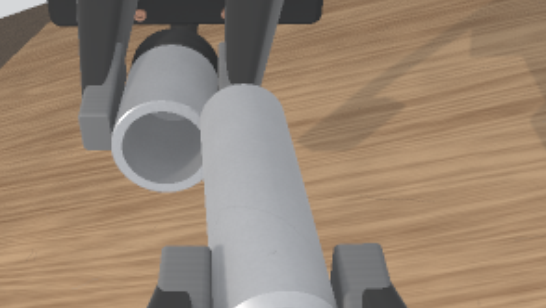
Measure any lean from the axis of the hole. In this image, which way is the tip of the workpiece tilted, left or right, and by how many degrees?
Left, 3.8 degrees

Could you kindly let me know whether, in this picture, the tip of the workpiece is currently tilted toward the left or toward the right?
The tip is tilted toward the left.

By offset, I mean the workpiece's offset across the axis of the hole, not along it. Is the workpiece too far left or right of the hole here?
right

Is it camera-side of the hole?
Yes.

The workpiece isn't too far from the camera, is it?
No, it isn't.

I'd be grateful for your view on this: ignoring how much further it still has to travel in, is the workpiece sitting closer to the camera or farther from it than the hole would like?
closer
